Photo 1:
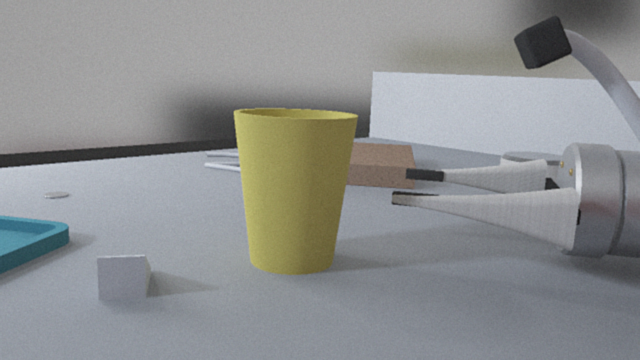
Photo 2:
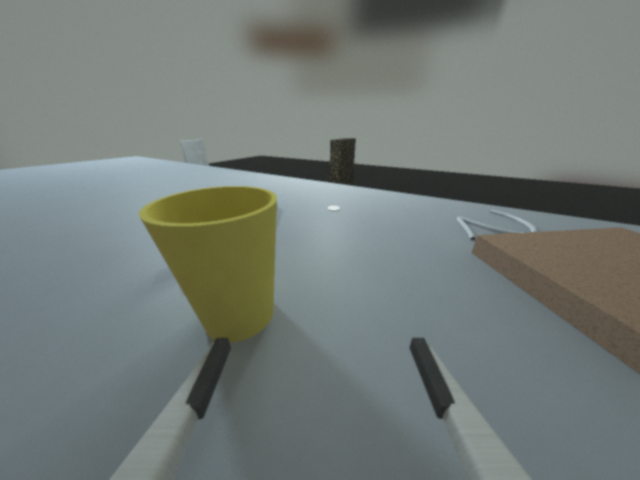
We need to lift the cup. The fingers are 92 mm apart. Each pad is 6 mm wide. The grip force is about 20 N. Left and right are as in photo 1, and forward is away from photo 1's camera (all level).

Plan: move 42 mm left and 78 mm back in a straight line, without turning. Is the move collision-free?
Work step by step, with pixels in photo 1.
Path of the gripper's tip: [400, 184] to [350, 206]
Height above the table: 46 mm to 46 mm
Nothing is in the way.
Answer: Yes
